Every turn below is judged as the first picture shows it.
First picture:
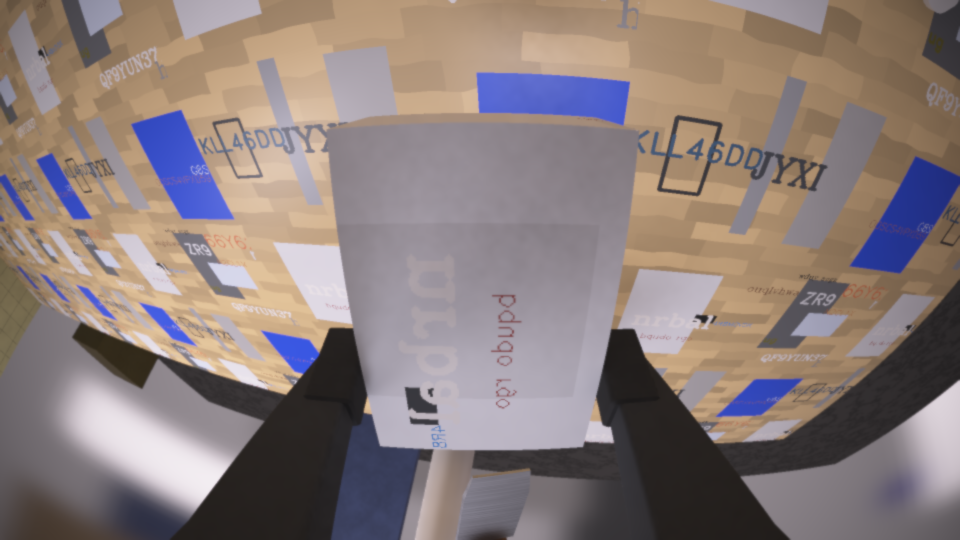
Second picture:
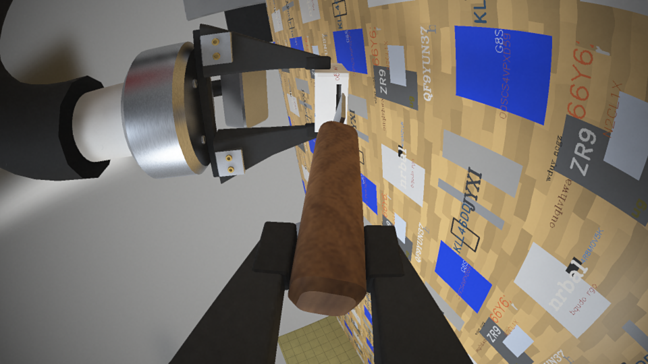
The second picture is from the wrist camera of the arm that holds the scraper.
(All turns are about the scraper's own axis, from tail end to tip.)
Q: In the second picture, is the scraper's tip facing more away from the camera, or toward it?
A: Away

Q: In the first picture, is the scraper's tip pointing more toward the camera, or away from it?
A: Toward

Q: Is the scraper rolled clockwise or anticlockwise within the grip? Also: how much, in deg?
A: Anticlockwise, 14°

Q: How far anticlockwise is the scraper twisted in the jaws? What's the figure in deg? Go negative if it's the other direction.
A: 14
